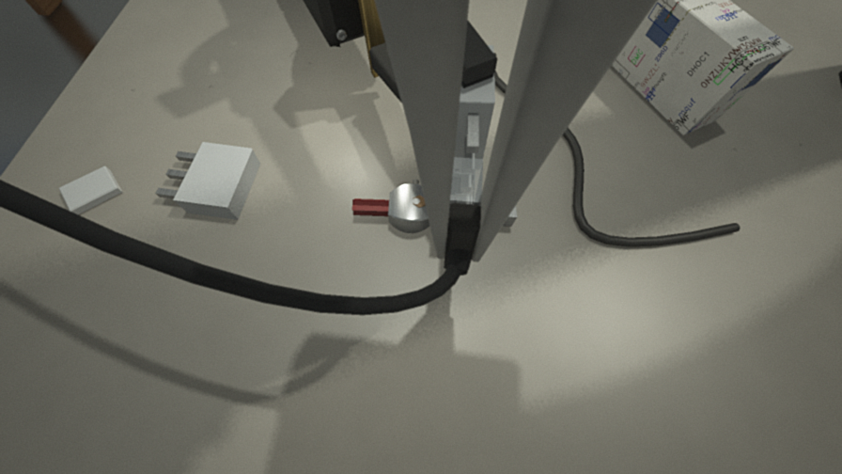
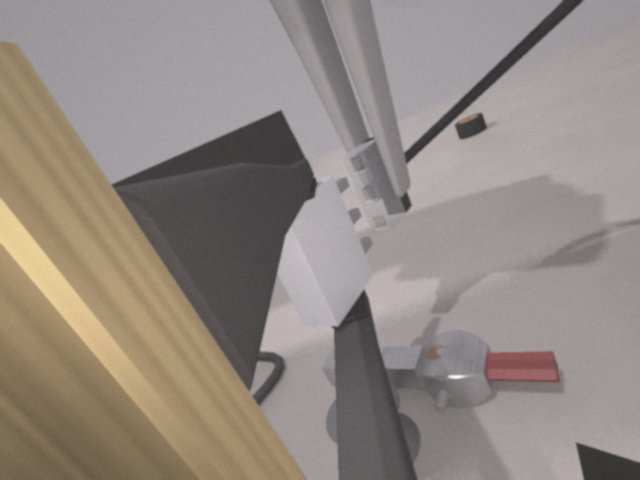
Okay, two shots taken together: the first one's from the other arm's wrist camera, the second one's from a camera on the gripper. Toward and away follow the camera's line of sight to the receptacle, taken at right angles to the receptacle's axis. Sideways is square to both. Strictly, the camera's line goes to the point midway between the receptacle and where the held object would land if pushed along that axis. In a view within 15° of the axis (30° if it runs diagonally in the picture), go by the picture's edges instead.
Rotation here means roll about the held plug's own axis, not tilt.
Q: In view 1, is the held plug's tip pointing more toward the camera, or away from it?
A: Toward
